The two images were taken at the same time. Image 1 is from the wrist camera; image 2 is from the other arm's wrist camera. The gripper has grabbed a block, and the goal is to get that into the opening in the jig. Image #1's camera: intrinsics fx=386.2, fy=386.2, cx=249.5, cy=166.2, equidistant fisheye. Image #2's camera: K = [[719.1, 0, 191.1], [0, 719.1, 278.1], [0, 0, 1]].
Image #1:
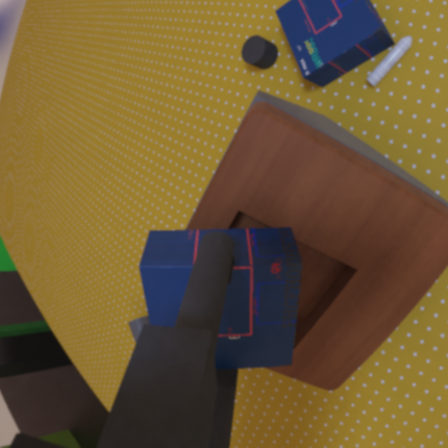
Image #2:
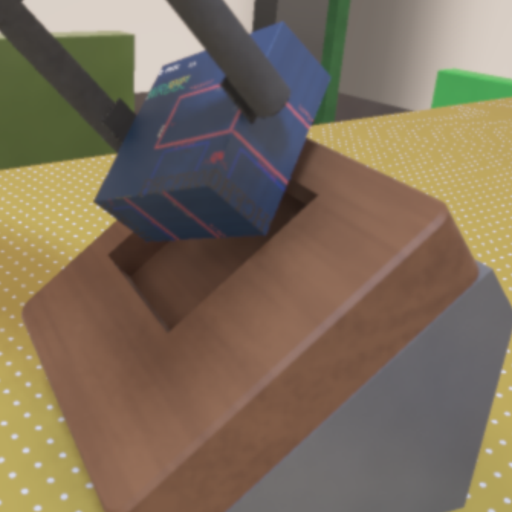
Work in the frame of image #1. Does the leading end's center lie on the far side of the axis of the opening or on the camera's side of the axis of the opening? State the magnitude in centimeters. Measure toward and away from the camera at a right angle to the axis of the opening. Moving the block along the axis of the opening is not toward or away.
camera's side, 0.64 cm
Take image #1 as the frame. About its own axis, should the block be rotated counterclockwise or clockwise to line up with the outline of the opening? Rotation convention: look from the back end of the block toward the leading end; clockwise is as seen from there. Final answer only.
clockwise
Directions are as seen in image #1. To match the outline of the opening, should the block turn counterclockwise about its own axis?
no
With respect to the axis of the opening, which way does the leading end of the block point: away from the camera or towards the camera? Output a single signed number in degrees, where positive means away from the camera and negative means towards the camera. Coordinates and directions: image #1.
-3.4
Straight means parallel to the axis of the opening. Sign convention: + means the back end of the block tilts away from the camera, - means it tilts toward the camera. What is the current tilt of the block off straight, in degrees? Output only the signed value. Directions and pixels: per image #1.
+3.4
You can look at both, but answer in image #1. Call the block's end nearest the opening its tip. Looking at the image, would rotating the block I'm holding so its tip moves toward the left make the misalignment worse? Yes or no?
Yes
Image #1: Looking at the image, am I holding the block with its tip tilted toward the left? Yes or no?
Yes
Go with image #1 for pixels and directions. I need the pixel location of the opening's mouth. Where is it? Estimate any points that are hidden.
[266, 291]
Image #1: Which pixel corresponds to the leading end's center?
[222, 284]
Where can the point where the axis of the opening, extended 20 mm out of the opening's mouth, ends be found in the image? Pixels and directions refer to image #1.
[264, 319]
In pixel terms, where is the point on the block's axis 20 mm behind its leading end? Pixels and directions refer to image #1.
[223, 316]
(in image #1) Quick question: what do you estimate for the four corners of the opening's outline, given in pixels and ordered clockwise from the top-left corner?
[238, 210], [357, 269], [289, 354], [182, 307]
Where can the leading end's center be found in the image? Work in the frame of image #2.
[234, 164]
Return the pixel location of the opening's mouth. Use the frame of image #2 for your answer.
[202, 228]
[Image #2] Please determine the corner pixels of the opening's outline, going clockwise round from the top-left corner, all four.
[107, 255], [230, 143], [319, 194], [167, 333]
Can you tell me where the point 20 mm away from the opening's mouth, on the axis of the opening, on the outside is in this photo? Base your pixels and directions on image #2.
[166, 185]
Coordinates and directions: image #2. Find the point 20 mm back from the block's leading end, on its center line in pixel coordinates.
[191, 125]
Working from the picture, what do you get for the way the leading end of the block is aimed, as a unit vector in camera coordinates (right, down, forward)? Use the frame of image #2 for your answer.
[0.67, 0.50, 0.56]
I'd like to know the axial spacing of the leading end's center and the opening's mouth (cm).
0.89 cm
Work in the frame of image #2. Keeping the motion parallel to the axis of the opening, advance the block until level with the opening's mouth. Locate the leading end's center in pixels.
[248, 184]
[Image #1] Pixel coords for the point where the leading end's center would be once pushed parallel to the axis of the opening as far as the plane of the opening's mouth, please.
[225, 273]
